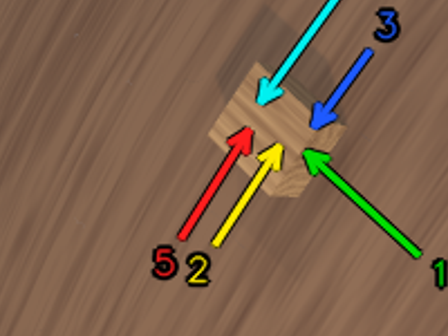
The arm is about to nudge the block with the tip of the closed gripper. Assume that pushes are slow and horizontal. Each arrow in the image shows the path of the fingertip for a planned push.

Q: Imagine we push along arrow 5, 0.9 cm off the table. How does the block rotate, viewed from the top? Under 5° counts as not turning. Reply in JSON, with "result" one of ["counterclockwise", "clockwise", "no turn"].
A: {"result": "clockwise"}

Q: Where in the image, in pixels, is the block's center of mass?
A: (277, 130)

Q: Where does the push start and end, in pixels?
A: From (182, 237) to (247, 131)
